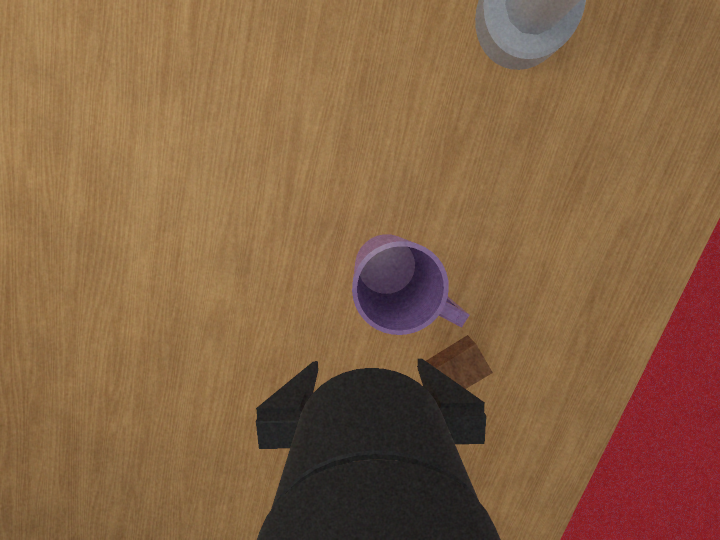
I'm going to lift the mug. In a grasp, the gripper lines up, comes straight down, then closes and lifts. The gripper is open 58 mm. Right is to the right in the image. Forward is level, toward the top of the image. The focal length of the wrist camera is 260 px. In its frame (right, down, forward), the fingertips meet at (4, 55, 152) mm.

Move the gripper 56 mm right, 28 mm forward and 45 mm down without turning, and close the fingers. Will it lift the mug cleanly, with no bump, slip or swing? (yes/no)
yes
